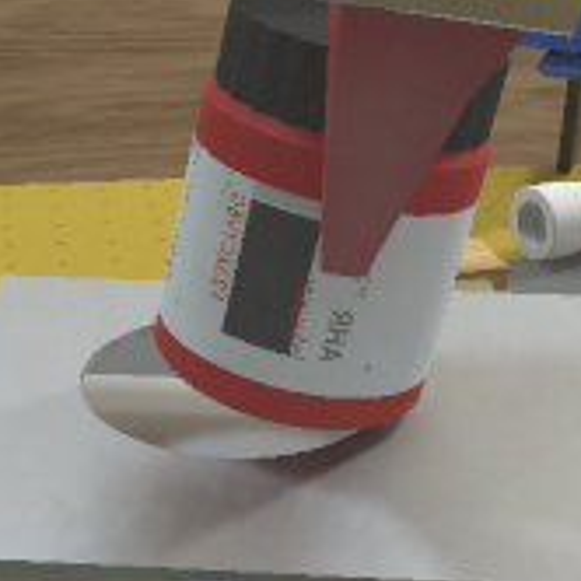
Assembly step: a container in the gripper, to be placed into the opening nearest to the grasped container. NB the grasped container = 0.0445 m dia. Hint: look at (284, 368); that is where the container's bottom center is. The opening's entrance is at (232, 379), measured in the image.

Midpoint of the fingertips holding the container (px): (329, 187)
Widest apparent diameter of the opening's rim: 306 px
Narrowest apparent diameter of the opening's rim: 142 px
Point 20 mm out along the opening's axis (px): (235, 270)
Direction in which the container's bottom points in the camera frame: [-0.19, 0.90, 0.40]
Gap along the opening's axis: 0.0045 m
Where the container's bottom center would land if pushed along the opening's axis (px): (283, 392)
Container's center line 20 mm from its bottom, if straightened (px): (289, 255)
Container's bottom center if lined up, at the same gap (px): (233, 355)
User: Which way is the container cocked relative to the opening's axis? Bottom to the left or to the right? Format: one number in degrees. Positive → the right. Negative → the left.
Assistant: -11
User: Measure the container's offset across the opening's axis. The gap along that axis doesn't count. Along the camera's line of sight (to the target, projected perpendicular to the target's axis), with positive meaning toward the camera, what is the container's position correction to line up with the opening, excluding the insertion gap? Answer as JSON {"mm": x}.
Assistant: {"mm": -3.9}
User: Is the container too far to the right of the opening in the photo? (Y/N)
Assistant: Y
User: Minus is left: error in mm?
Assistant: 8.6 mm
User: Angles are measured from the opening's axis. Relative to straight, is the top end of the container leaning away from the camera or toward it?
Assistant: It leans 2 degrees away from the camera.
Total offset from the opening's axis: 0.0094 m
